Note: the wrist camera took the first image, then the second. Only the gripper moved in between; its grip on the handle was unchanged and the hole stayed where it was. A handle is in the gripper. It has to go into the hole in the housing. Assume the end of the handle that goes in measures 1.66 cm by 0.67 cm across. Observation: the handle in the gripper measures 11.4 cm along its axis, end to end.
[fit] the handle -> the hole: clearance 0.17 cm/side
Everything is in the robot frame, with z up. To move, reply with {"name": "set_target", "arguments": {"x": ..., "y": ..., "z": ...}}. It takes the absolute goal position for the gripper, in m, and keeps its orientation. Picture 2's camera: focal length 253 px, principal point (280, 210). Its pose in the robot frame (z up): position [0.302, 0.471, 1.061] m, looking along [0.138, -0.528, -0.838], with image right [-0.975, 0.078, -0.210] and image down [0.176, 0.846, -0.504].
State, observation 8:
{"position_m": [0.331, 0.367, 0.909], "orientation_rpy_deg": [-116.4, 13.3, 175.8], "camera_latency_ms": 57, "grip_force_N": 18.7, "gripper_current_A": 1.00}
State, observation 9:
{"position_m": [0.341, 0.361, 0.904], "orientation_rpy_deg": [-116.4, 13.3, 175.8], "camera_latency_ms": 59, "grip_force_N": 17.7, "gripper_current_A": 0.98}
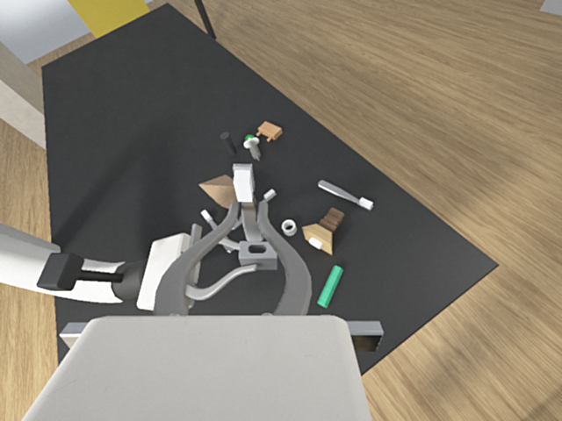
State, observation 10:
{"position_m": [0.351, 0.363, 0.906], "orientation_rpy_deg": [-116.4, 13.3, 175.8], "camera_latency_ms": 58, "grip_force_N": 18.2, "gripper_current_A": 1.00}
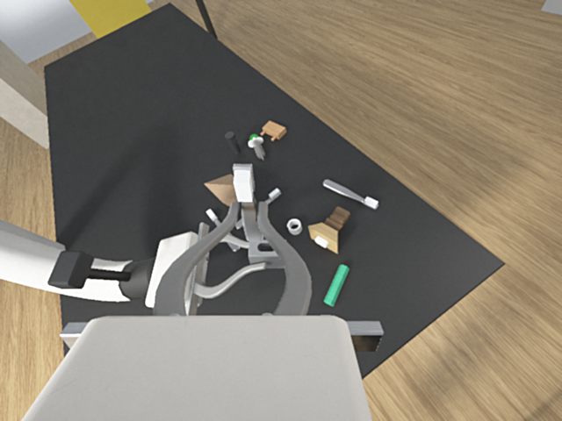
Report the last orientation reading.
[-116.4, 13.3, 175.8]
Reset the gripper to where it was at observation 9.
{"name": "set_target", "arguments": {"x": 0.341, "y": 0.361, "z": 0.904}}
